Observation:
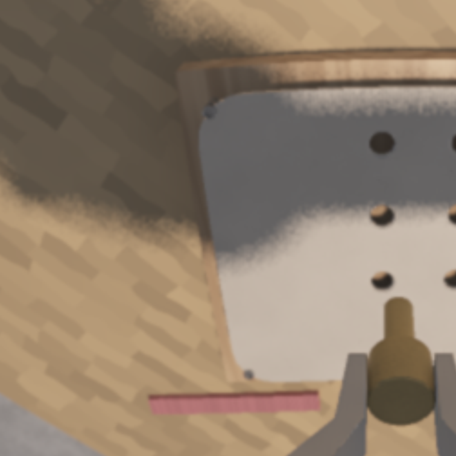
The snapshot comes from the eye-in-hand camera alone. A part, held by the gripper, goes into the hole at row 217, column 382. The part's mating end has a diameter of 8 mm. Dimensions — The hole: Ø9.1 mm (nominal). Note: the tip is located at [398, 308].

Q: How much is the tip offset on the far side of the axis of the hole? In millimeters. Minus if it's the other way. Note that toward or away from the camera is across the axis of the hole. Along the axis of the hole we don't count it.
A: -11.1

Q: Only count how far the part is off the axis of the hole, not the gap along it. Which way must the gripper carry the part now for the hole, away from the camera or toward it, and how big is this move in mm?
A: Away from the camera, 11.1 mm.

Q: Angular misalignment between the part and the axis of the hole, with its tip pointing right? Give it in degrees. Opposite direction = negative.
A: 3

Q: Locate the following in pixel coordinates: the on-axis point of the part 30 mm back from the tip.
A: [400, 385]

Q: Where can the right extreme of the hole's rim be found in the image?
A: [394, 215]

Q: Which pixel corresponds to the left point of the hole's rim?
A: [370, 218]

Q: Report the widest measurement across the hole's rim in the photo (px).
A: 24 px

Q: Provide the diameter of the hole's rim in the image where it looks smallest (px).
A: 21 px

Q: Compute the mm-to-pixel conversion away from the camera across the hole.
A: 2.4

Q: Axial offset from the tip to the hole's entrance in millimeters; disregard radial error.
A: 73.9 mm

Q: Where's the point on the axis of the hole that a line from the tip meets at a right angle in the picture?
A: [396, 341]
